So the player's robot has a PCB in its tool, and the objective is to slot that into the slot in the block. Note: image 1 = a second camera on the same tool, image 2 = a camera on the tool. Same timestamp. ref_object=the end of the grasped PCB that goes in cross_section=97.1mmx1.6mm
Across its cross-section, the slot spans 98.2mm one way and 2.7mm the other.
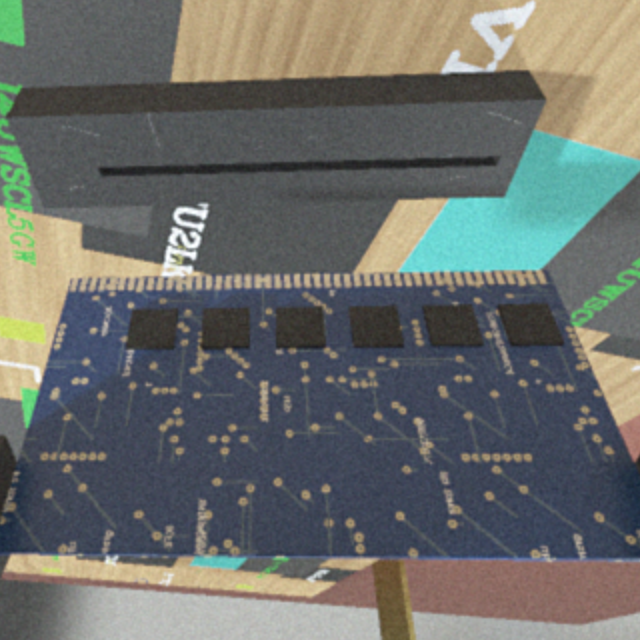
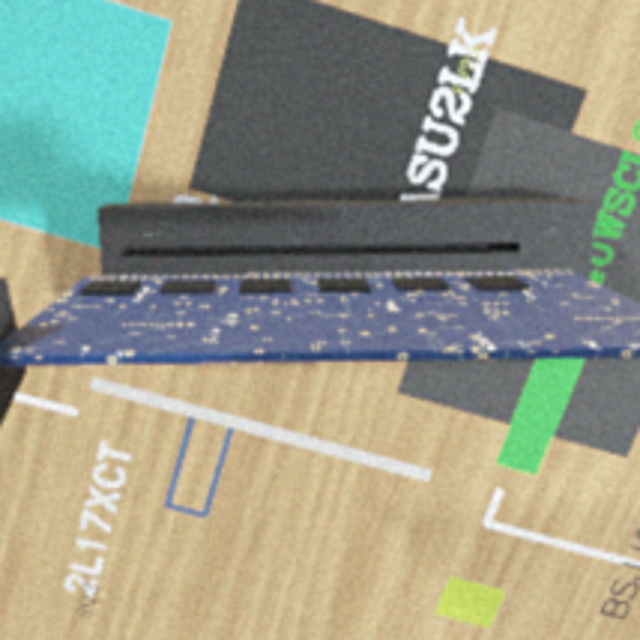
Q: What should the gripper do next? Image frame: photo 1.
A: It's lined up and straight, so push it straight in.
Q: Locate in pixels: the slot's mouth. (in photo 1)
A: (295, 166)
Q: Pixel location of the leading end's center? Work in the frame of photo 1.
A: (303, 275)
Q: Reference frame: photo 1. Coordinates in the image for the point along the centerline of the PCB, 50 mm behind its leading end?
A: (319, 514)
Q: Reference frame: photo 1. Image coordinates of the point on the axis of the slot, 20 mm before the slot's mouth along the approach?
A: (298, 220)
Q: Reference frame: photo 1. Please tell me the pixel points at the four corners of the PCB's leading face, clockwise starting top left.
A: (82, 276), (535, 269), (531, 274), (85, 282)
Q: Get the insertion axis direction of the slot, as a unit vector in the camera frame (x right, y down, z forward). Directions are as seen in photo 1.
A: [0.02, -0.81, 0.58]
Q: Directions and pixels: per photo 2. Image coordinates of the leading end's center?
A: (329, 277)
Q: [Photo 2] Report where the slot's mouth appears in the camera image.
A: (321, 249)
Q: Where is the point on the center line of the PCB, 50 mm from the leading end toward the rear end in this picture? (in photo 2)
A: (352, 344)
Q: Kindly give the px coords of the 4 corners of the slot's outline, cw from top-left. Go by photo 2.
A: (126, 246), (514, 242), (513, 253), (127, 257)
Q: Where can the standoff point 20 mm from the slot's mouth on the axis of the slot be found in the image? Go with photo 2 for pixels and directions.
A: (326, 263)
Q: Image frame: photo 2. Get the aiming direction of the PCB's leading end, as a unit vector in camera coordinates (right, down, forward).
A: [-0.01, -0.27, 0.96]
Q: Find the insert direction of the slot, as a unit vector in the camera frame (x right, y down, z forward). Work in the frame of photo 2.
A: [-0.02, -0.27, 0.96]
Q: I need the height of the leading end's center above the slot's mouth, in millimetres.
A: 37.2 mm
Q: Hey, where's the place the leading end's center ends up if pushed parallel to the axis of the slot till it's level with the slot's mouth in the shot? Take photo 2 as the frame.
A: (319, 249)
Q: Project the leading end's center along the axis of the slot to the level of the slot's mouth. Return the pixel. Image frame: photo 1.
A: (296, 167)
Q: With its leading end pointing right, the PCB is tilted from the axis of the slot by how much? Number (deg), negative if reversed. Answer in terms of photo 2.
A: 0
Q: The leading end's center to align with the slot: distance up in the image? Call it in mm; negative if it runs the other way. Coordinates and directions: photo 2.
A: -0.2
